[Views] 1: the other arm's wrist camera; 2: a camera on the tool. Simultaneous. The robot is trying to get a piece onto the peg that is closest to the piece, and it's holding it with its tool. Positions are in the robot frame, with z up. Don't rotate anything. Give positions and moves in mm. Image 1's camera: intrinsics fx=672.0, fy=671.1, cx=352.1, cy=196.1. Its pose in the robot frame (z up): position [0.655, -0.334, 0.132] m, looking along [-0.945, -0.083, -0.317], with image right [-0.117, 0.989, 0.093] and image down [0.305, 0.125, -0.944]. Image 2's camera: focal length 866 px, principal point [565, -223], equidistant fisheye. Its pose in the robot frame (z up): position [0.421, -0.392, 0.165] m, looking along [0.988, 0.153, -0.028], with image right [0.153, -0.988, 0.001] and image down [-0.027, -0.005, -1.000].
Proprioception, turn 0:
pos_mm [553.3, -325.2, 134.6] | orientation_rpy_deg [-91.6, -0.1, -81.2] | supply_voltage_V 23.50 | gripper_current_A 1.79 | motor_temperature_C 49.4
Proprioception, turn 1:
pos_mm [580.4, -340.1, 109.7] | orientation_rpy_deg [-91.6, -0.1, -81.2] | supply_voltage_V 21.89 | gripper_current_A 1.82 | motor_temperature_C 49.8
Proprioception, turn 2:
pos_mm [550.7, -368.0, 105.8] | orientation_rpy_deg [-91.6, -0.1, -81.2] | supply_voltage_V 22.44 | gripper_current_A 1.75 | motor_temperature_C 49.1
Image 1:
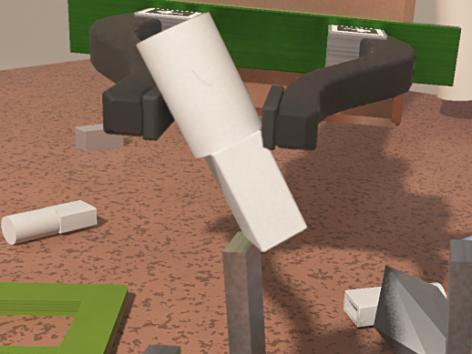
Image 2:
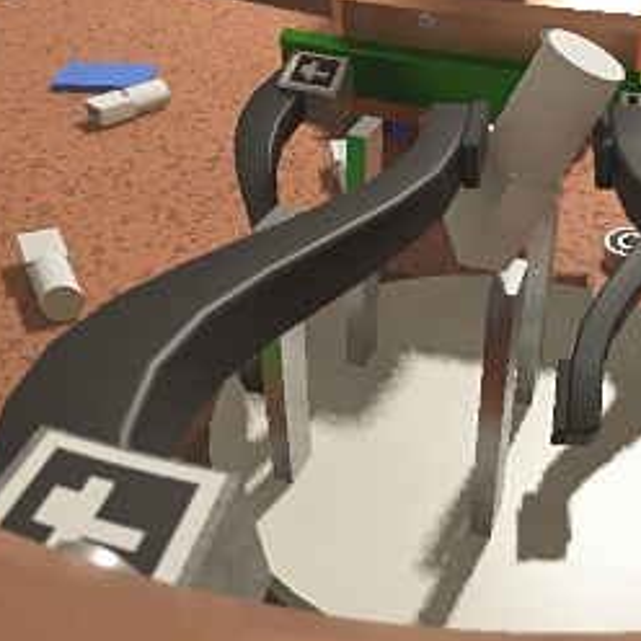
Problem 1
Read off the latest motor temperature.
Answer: 49.1 C
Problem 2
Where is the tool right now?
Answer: [550.7, -368.0, 105.8]
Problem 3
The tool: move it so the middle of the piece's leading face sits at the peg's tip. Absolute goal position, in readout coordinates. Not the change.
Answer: [547.4, -375.0, 101.7]
